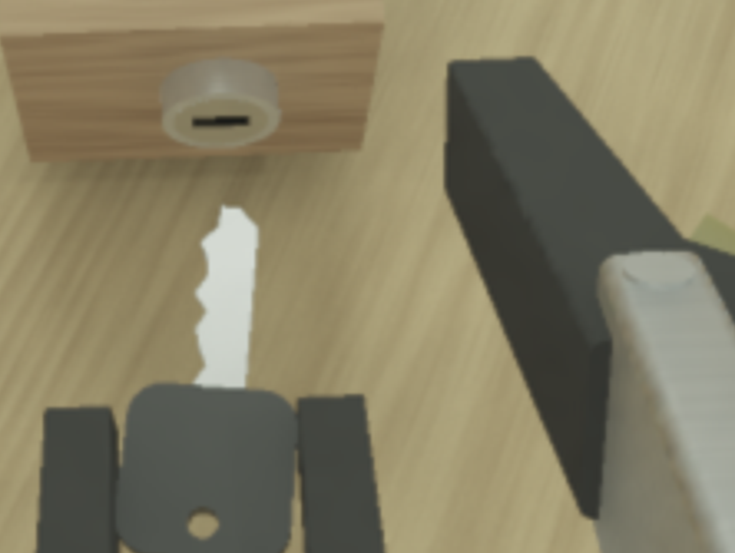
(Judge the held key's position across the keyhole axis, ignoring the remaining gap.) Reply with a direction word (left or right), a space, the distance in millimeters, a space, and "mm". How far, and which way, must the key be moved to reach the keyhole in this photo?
left 0.8 mm
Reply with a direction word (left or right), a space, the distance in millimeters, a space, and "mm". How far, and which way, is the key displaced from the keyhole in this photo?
right 0.8 mm
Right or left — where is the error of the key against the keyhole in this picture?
Right
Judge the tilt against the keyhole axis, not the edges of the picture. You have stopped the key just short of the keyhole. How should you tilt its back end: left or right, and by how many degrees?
Right, 7°
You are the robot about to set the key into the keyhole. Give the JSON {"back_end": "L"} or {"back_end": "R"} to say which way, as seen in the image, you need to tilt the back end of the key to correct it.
{"back_end": "R"}
